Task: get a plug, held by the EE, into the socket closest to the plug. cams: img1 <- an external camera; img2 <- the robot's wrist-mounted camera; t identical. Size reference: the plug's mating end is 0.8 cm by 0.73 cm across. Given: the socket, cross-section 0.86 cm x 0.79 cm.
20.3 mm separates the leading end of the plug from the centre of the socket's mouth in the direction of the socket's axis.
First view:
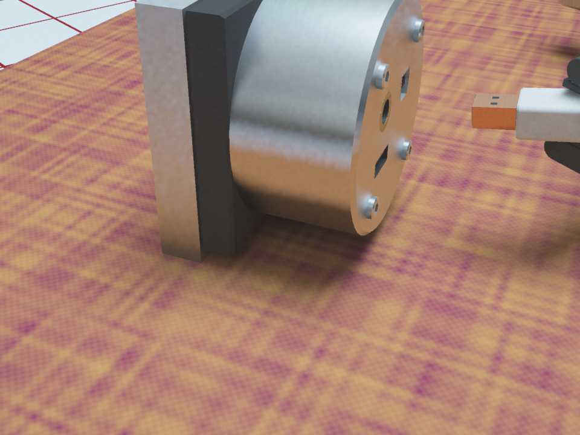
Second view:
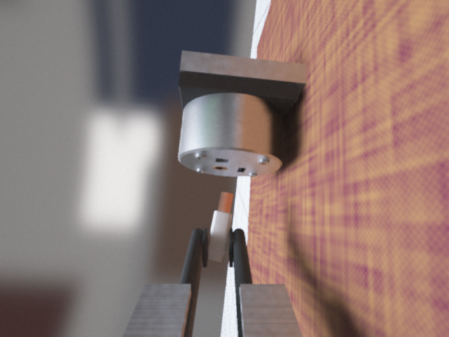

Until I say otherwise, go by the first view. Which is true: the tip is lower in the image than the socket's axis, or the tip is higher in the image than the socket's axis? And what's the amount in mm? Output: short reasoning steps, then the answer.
Tip at (473, 111), socket at (404, 84)
Gap along the axis ≈ 20.3 mm
Pushed straight in, it lands at (402, 100)
Its miss has a component of 15.5 px down in the image
Scale that way ≈ 3.57 px/mm
Offset = 15.5 / 3.57 = 4.3 mm
Answer: lower, 4.3 mm
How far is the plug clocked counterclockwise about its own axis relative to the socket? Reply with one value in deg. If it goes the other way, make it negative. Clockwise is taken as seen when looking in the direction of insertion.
5
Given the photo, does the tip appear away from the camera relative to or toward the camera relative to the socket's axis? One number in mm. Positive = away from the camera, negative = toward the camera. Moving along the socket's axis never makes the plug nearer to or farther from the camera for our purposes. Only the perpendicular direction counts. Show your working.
The first view: tip at (473, 111), socket at (404, 84)
The second view: tip at (227, 193), socket at (222, 160)
Let g be the gap along the axis, d the offset away from the first view's camera, and s the offset downward in the first view
s ≈ 4.3 mm
In the first view it looks 20.1 mm out along the axis: 0.98 g + 0.2 d = 20.1
In the second view it looks 4.4 mm across the axis (right is positive): 0.45 d + 0.89 s = 4.4
Solving: g = 20.3 mm, d = 1.3 mm
Answer: 1.3
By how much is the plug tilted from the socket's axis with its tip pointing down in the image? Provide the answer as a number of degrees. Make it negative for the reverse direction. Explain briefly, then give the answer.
Tip at (473, 111)
20 mm back along its center line: (549, 114)
If it were straight, that would be at (548, 124)
The difference has a component of 9.8 px up in the image
At about 3.79 px/mm, that's 9.8 / 3.79 = 2.6 mm
Its back end leans asin(2.6 / 20) = 7° that way, so its tip points down in the image
Answer: 7
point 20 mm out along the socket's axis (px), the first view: (475, 95)
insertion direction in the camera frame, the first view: [-0.93, -0.21, 0.32]
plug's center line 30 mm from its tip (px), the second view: (217, 244)
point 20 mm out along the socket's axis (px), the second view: (220, 192)
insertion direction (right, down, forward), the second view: [0.06, -0.97, 0.25]
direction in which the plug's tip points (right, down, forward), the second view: [0.19, -0.94, 0.28]
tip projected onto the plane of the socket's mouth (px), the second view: (229, 161)
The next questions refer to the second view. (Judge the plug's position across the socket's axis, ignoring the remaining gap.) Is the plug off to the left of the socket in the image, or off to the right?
It's off to the right.
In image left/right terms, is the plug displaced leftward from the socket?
No
